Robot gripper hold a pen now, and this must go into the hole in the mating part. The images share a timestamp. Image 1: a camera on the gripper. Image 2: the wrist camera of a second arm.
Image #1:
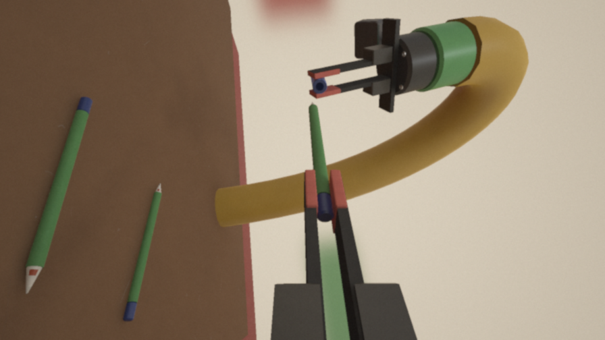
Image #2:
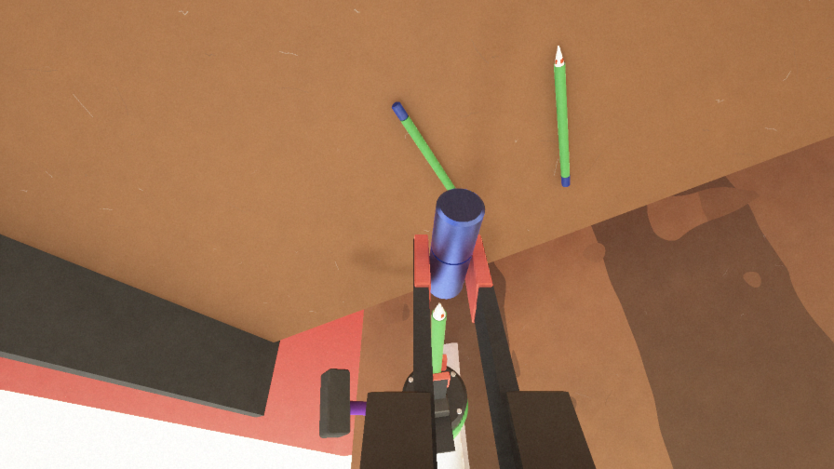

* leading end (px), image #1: (312, 102)
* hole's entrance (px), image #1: (319, 86)
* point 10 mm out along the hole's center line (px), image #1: (320, 89)
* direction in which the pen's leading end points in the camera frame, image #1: [-0.02, -0.57, 0.82]
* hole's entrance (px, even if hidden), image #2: (444, 282)
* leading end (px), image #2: (439, 303)
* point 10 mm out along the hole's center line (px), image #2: (442, 293)
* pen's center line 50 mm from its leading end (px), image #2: (437, 337)
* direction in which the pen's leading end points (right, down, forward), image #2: [-0.02, -0.55, -0.83]
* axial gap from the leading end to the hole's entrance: 40.9 mm
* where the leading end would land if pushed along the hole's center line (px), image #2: (448, 262)
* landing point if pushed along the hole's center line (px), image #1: (310, 89)
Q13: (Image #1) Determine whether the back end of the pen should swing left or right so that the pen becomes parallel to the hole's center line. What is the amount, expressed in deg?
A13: right, 1°
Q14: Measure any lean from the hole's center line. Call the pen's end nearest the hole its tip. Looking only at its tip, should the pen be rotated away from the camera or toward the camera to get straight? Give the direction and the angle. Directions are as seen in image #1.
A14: Away from the camera, 4°
